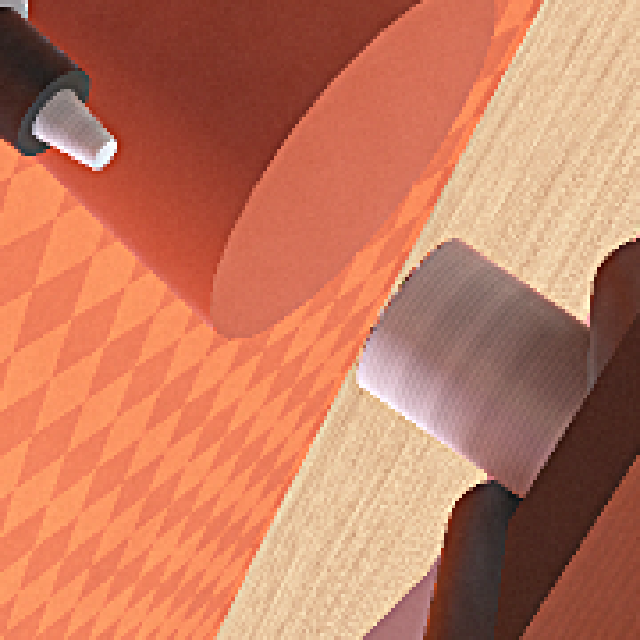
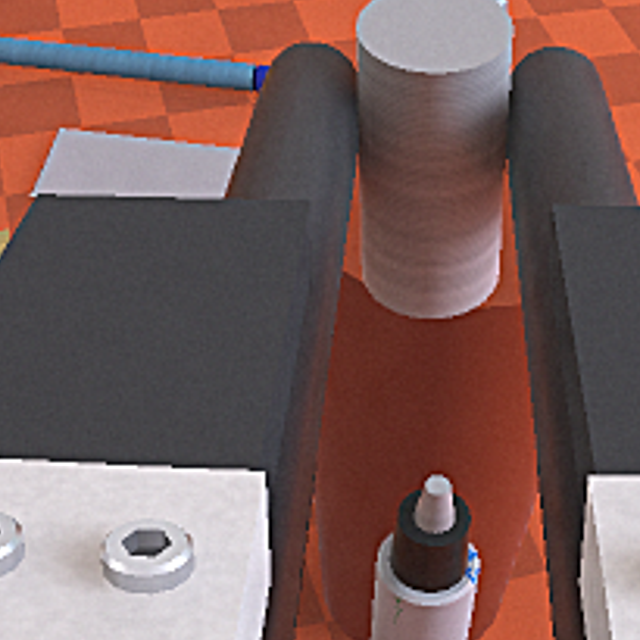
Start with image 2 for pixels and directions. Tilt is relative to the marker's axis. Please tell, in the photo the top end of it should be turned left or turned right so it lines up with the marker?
right

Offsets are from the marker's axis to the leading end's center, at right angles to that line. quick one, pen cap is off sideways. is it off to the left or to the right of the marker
to the left

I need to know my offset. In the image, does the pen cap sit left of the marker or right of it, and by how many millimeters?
Left of it, 3.7 mm

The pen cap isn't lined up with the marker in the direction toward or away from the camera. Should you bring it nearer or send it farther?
Nearer

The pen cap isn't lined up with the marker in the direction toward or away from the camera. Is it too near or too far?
Too far

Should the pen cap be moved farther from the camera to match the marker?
No
